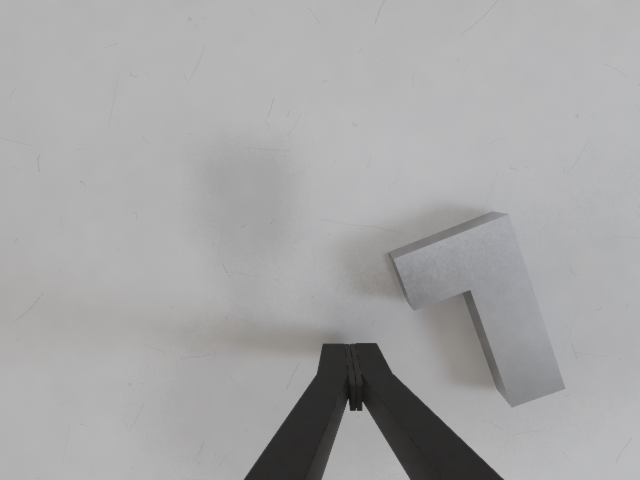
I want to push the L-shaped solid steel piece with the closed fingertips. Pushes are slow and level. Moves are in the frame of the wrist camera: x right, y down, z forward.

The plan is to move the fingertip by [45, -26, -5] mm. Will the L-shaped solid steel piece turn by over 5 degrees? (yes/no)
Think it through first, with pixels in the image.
The push goes from [349, 354] to [465, 292].
In the image, it goes mostly right.
The center of mass is at [485, 300].
The push's line passes above the center of mass.
Pushing right, above the center of mass, turns it clockwise.
Answer: yes

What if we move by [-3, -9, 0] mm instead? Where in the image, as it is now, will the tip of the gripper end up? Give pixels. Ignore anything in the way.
[341, 333]

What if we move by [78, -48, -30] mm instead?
[594, 237]

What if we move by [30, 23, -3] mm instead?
[423, 413]

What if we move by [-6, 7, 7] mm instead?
[333, 365]

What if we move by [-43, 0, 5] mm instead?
[248, 351]
